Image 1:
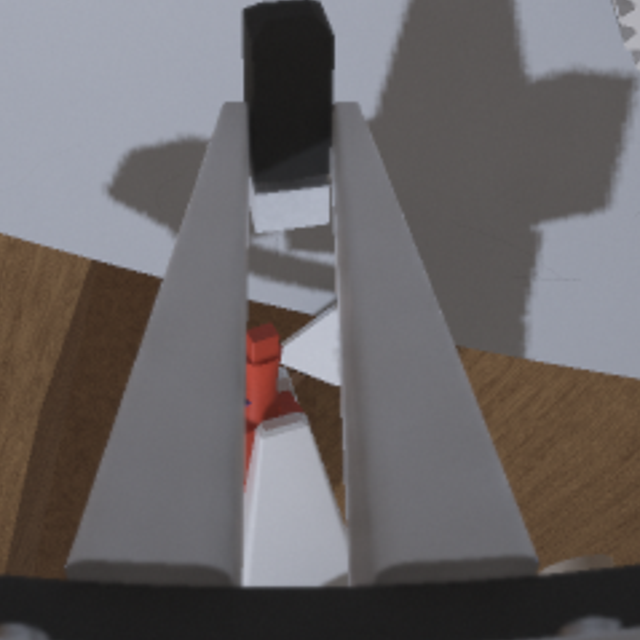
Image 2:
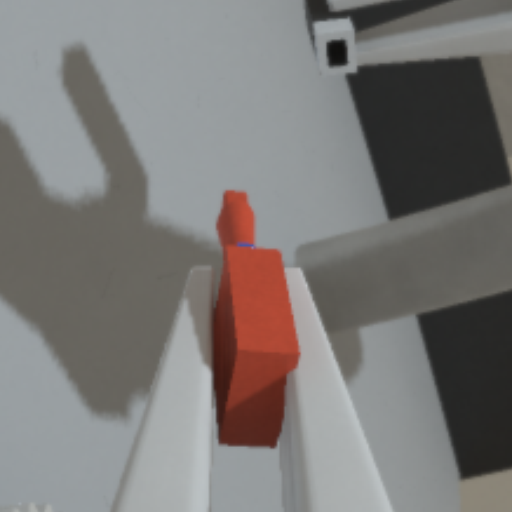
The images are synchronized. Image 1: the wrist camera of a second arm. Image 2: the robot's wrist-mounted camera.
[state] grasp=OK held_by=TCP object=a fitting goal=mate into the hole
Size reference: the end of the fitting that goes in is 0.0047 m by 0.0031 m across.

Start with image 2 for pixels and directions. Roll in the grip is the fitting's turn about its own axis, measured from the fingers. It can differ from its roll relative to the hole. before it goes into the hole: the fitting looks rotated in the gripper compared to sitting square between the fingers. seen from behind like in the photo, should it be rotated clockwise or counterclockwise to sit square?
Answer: counterclockwise
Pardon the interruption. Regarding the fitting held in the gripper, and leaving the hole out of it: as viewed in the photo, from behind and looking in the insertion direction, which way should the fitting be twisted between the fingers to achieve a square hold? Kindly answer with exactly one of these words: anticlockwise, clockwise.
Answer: anticlockwise
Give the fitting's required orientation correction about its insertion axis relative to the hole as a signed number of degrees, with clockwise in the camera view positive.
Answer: -16°
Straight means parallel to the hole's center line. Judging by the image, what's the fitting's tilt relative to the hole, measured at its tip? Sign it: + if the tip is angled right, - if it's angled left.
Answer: -2°
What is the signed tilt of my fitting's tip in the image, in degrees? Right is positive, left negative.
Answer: -2°
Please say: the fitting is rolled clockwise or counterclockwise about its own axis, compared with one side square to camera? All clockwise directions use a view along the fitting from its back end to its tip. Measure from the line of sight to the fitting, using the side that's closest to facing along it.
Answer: clockwise
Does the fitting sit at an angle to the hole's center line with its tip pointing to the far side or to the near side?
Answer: far side
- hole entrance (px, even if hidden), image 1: [287, 208]
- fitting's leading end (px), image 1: [262, 332]
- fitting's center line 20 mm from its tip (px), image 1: [261, 411]
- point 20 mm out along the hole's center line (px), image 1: [286, 322]
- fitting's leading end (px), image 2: [233, 204]
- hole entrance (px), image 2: [337, 53]
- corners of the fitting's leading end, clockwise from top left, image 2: [224, 188], [247, 191], [241, 220], [219, 218]
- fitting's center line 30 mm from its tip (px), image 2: [250, 345]
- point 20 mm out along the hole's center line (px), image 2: [353, 103]
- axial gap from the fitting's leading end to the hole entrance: 45.2 mm
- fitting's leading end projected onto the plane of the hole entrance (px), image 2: [225, 67]
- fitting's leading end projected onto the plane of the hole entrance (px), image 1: [258, 105]
